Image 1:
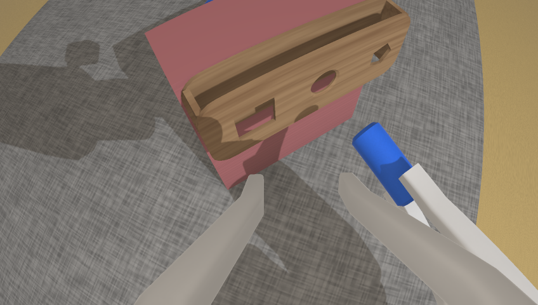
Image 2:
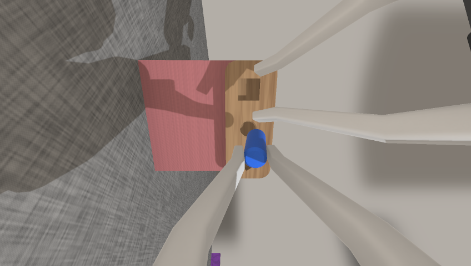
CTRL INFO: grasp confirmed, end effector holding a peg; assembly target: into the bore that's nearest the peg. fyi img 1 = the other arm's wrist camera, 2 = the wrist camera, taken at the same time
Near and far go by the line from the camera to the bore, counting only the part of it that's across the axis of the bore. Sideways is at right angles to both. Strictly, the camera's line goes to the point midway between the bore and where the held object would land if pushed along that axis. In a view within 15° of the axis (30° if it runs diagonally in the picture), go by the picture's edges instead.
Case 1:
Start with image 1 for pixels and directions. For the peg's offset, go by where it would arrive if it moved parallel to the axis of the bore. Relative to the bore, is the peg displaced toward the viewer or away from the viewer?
Toward the viewer
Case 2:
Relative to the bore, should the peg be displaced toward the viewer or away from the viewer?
Away from the viewer
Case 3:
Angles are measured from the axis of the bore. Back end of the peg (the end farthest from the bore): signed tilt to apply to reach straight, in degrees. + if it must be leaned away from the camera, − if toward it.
-9.0°
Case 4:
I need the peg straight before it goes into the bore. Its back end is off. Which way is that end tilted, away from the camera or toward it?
Away from the camera.
